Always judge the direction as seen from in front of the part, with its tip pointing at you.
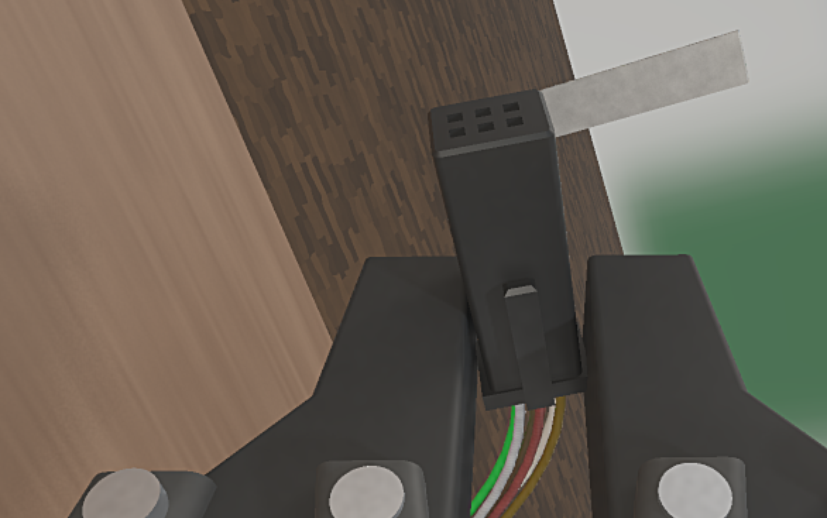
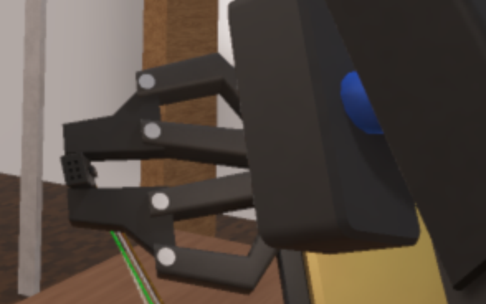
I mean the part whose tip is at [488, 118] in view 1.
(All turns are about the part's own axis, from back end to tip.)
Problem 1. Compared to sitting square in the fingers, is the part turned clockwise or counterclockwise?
counterclockwise

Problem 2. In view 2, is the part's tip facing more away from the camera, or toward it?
toward

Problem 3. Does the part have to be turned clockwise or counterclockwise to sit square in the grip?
clockwise

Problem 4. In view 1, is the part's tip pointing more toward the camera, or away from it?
toward
